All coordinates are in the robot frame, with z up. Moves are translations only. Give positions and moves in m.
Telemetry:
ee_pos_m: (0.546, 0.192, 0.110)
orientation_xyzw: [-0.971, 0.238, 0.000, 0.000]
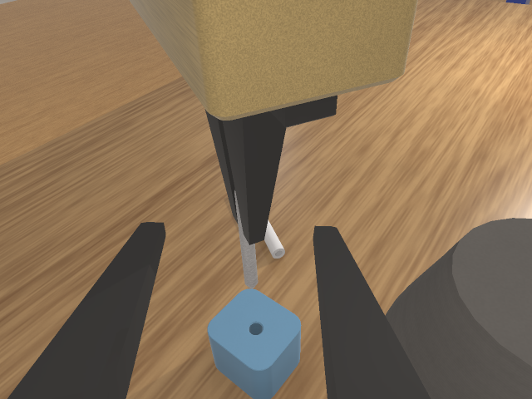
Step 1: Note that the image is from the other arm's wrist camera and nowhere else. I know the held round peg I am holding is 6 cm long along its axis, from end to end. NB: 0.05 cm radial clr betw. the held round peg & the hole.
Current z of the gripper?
0.110
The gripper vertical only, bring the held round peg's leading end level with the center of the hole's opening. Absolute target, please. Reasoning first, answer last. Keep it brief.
Now at (0.546, 0.192, 0.110)
Move by (0.000, 0.000, -0.036)
x: 0.546 + 0.000 = 0.546
y: 0.192 + 0.000 = 0.192
z: 0.110 - 0.036 = 0.074
Answer: (0.546, 0.192, 0.074)
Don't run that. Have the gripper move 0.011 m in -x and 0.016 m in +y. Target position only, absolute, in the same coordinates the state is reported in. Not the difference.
(0.535, 0.208, 0.110)
